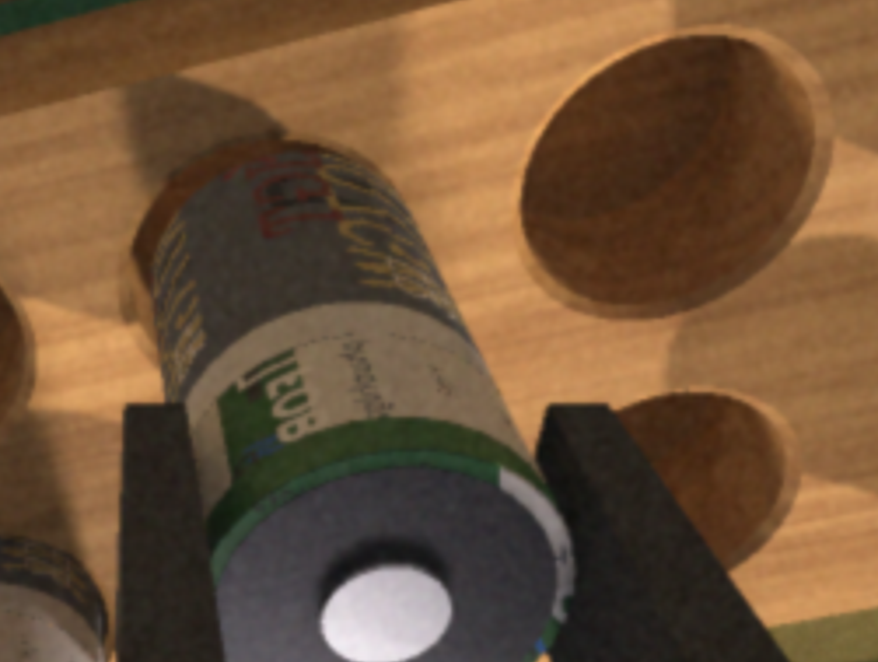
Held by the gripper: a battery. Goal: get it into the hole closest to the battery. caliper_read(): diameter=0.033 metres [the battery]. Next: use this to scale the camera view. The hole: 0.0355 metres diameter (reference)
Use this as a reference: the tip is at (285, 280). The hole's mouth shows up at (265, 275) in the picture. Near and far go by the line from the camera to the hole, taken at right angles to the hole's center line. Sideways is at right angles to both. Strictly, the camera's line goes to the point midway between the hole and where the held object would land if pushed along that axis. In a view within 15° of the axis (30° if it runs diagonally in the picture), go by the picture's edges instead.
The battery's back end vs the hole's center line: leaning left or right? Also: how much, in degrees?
0.0°

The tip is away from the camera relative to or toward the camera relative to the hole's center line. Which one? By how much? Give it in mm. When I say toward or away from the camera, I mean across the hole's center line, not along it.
4 mm toward

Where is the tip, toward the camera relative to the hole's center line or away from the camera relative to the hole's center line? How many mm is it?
4 mm toward

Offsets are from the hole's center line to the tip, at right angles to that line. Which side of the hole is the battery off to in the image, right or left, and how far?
Right, 2 mm

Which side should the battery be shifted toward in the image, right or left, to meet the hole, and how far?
Left, 2 mm

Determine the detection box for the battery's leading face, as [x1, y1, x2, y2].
[150, 151, 421, 394]

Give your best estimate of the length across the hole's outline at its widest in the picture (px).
279

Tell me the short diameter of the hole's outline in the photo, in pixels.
242

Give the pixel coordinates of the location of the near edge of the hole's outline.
(229, 152)

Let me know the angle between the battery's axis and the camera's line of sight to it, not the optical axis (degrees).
28.9

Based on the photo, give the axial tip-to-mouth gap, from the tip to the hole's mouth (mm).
9

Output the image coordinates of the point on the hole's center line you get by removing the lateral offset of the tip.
(275, 311)

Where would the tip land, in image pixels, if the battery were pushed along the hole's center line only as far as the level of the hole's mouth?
(274, 245)

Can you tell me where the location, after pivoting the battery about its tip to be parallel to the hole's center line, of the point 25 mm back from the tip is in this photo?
(317, 388)

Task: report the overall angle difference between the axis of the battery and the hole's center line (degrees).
0.0

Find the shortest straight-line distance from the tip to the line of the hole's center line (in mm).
4
